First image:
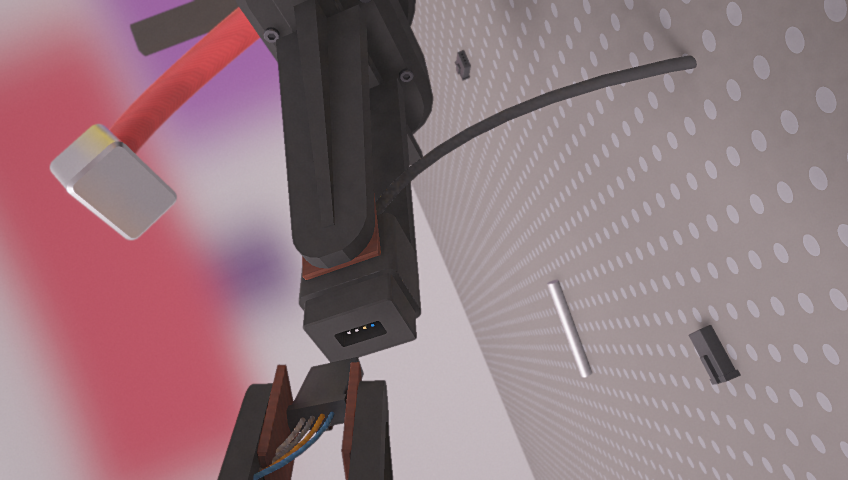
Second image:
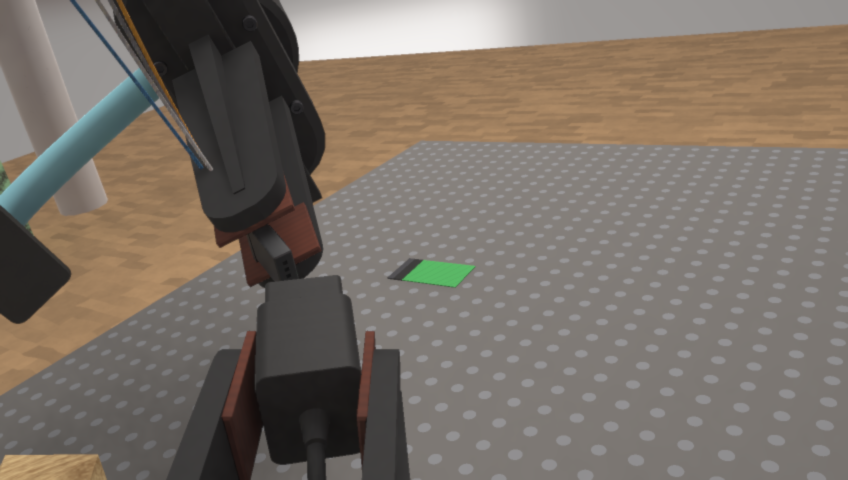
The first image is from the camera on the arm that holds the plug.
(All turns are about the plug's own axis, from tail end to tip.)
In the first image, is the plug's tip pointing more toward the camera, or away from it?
Away

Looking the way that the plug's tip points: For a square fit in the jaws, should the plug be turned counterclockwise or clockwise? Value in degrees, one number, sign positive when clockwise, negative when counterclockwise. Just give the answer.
14

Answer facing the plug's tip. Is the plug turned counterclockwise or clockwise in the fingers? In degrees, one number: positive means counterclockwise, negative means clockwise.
-14

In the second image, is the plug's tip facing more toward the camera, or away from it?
Toward

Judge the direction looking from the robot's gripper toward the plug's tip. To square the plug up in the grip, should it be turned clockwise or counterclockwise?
Clockwise
